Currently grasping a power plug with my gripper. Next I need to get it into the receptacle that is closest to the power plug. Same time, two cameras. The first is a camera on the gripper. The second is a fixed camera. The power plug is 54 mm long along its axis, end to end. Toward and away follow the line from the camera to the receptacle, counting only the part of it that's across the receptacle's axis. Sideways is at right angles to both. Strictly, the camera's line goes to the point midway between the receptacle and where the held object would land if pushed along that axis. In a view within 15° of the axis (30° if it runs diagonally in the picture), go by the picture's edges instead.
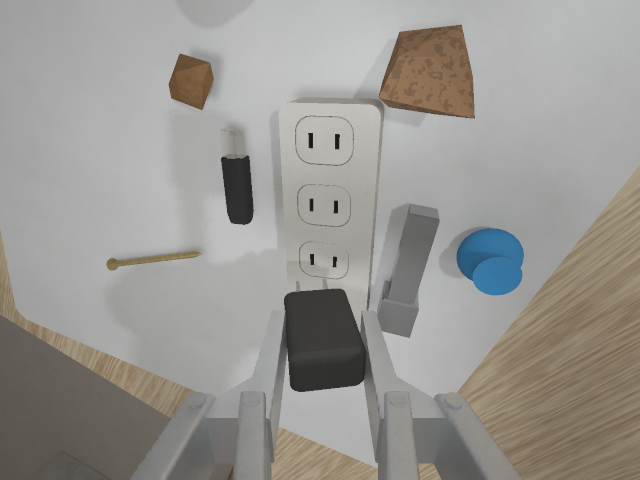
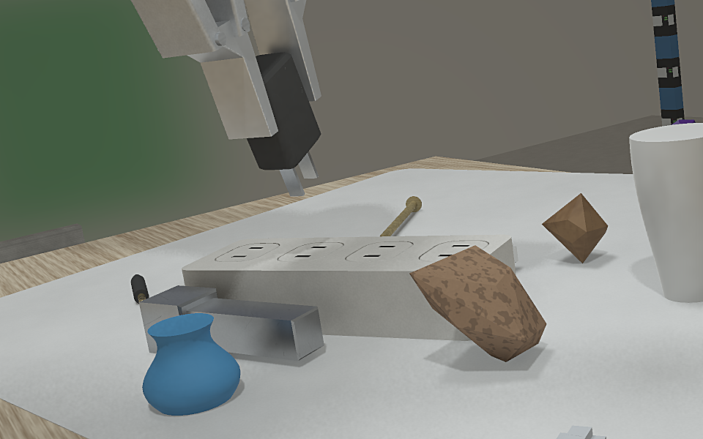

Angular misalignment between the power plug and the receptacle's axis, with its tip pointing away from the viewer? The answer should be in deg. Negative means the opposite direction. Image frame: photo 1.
8

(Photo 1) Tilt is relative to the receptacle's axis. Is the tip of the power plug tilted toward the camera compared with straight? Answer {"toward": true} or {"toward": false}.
{"toward": false}

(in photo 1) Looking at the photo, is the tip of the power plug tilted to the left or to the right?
To the left.

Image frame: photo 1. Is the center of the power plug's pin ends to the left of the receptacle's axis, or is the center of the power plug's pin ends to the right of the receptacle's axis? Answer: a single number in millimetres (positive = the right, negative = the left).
-0.9

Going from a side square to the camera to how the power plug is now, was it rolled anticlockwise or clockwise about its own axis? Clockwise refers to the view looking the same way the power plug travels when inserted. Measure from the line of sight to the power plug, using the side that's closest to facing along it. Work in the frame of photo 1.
clockwise

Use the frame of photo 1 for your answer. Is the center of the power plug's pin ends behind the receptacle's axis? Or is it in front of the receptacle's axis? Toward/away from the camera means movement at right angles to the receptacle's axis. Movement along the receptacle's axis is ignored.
in front
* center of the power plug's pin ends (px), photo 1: (310, 285)
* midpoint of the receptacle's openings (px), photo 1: (323, 260)
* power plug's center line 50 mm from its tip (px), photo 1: (327, 364)
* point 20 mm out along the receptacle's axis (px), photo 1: (314, 280)
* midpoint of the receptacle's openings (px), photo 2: (310, 251)
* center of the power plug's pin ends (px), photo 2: (304, 186)
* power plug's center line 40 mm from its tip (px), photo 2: (270, 100)
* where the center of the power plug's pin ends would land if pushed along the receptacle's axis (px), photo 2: (315, 251)
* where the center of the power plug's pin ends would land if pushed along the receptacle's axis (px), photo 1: (323, 257)
